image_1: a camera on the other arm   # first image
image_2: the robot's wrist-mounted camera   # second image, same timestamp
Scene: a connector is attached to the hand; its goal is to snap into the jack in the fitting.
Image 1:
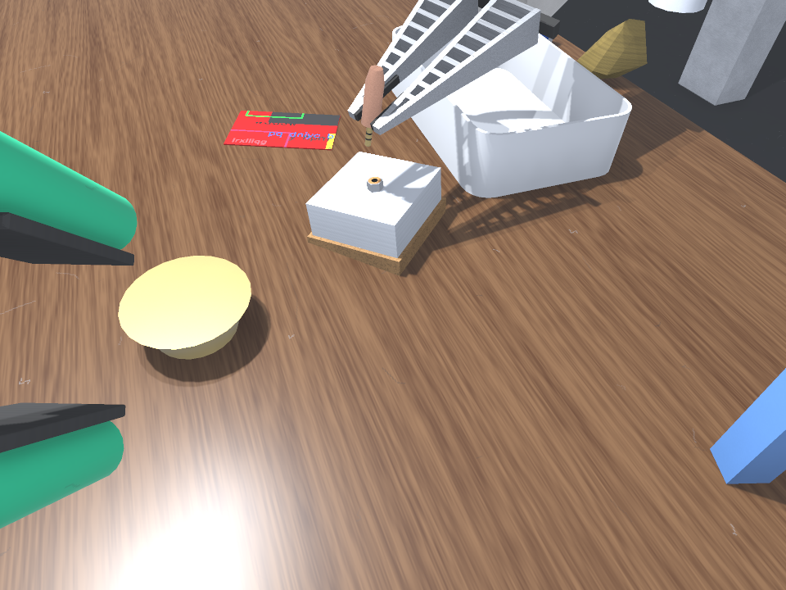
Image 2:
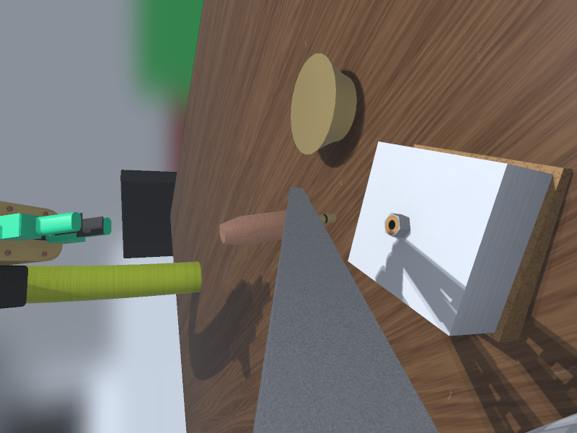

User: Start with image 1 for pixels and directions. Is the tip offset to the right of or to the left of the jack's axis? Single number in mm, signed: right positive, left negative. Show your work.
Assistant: Tip at (367, 145), jack at (374, 180)
Gap along the axis ≈ 25.6 mm
Pushed straight in, it lands at (371, 183)
Its miss has a component of 3.0 px left
Scale that way ≈ 1.63 px/mm
Offset = 3.0 / 1.63 = 1.8 mm
=> -1.8
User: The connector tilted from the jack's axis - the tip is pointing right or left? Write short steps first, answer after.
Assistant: Tip at (367, 145)
30 mm back along its center line: (373, 95)
If it were straight, that would be at (361, 94)
The difference has a component of 11.2 px right
At about 1.86 px/mm, that's 11.2 / 1.86 = 6.0 mm
Its tail end leans asin(6.0 / 30) = 12° that way, so its tip points left
=> Left
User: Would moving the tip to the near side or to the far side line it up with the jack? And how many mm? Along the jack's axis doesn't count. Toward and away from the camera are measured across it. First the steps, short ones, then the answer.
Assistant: Image 1: tip at (367, 145), jack at (374, 180)
Image 2: tip at (334, 217), jack at (391, 224)
Let g be the gap along the axis, d the offset away from image 1's camera, and s the offset to the right in image 1
s ≈ -1.8 mm
In image 1 it looks 19.9 mm out along the axis: 0.85 g + 0.53 d = 19.9
In image 2 it looks 21.7 mm out along the axis: 0.75 g - 0.63 d - 0.2 s = 21.7
Solving: g = 25.6 mm, d = -3.4 mm
=> Far side, 3.4 mm
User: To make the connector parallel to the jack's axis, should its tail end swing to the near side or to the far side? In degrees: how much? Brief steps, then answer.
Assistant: Tip at (367, 145)
30 mm back along its center line: (373, 95)
If it were straight, that would be at (361, 94)
The difference has a component of 1.3 px to the near side
At about 0.79 px/mm, that's 1.3 / 0.79 = 1.6 mm
Its tail end leans asin(1.6 / 30) = 3° that way, so its tip points to the far side
=> Far side, 3 deg
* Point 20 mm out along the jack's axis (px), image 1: (371, 150)
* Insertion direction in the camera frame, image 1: [0.07, 0.72, 0.69]
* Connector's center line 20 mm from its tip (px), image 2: (288, 224)
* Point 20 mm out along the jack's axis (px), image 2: (351, 220)
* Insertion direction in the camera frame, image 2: [0.90, 0.09, 0.43]
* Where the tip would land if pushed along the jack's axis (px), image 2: (385, 222)
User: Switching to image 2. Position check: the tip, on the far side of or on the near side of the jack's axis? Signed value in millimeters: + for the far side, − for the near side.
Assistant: 3.8
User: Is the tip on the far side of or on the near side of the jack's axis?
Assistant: Far side
